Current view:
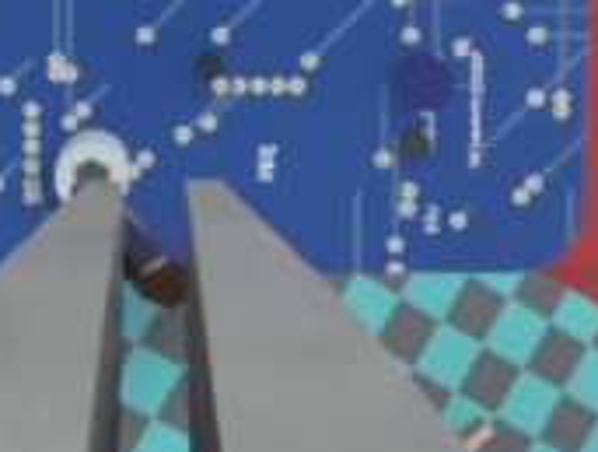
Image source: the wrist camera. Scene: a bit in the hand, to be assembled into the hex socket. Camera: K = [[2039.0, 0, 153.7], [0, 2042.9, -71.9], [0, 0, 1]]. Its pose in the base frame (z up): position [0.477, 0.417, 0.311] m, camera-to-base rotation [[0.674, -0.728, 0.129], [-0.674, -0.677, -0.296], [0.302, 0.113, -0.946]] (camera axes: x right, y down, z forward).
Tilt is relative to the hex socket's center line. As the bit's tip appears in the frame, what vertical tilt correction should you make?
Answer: Tip tilted up
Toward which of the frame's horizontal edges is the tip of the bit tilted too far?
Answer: Toward the bottom edge
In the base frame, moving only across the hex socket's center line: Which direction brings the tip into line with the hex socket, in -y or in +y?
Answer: -y
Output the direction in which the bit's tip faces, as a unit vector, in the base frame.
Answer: [0.03, -0.20, -0.98]
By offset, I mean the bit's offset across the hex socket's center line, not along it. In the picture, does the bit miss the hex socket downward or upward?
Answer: It misses upward in the picture.
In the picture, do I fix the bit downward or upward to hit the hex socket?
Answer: Fix it downward in the picture.
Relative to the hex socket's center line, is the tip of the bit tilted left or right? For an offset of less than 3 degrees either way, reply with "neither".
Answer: left
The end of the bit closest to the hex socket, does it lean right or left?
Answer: It leans left.
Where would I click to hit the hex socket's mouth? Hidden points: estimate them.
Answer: [91, 178]
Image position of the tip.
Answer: [87, 196]
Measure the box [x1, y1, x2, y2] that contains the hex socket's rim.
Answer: [72, 158, 110, 197]
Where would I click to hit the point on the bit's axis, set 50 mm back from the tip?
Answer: [158, 275]
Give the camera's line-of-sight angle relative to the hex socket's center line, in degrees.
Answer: 14 degrees
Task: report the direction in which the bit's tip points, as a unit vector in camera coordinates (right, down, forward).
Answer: [-0.14, 0.01, 0.99]
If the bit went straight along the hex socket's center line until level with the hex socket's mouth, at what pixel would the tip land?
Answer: [91, 164]
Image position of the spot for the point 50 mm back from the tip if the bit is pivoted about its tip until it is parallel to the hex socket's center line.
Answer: [67, 355]
